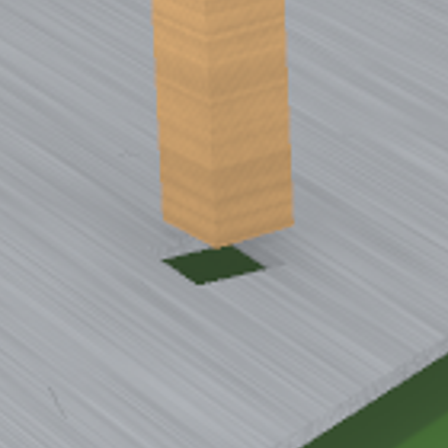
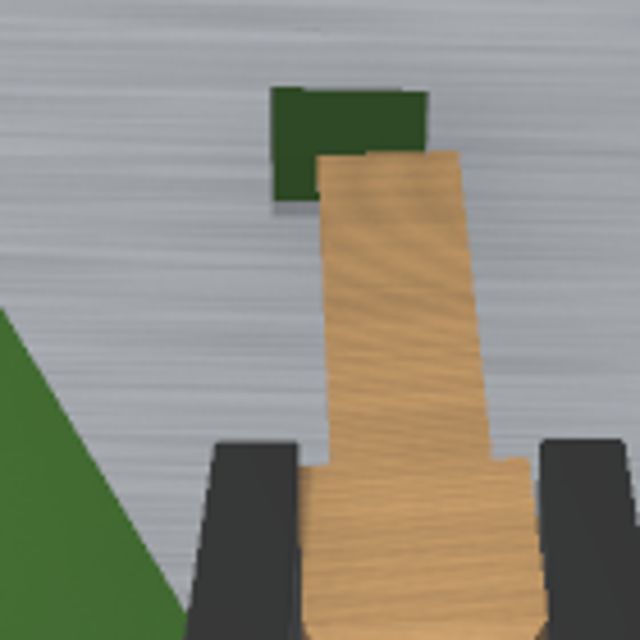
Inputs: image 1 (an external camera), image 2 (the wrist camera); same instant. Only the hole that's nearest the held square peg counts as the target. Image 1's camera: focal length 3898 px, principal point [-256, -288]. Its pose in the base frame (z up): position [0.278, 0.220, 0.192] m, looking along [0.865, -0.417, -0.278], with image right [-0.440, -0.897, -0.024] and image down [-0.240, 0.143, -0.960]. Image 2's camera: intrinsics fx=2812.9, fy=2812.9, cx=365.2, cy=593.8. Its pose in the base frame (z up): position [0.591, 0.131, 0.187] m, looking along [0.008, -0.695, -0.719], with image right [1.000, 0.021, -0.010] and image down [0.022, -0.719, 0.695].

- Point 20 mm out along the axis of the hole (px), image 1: [216, 74]
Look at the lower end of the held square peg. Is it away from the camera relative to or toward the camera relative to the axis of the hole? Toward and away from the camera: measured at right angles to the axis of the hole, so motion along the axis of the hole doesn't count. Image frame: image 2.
Away
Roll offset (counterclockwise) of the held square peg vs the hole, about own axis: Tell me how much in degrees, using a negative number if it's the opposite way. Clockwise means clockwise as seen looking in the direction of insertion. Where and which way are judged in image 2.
2
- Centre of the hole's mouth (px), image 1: [214, 255]
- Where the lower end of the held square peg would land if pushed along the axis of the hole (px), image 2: [389, 197]
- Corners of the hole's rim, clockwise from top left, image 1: [141, 247], [229, 226], [288, 264], [198, 285]
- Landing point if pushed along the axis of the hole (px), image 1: [227, 238]
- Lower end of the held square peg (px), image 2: [388, 212]
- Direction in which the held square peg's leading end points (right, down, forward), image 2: [-0.04, -0.67, 0.74]
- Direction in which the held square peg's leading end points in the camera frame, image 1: [0.07, 0.96, 0.25]
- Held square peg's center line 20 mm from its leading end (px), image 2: [402, 387]
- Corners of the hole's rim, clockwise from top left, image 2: [270, 87], [429, 90], [423, 219], [271, 216]
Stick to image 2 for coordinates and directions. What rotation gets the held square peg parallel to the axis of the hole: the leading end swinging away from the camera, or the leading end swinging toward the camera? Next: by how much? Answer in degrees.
Toward, 2°
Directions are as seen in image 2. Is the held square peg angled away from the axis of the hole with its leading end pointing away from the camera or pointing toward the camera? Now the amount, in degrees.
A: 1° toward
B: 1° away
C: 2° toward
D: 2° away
D
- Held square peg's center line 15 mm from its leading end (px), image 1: [221, 87]
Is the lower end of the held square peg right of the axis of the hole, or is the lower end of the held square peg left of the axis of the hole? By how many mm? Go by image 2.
Right, 2.9 mm
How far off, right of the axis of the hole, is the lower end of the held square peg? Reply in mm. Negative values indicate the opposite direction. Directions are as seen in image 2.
2.9
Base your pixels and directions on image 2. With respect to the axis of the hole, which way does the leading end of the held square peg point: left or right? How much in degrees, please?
Left, 3°
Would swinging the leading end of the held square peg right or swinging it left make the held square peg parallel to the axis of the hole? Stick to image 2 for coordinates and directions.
Right
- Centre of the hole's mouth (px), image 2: [348, 154]
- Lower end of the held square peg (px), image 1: [228, 222]
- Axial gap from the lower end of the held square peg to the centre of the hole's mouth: 1.8 mm
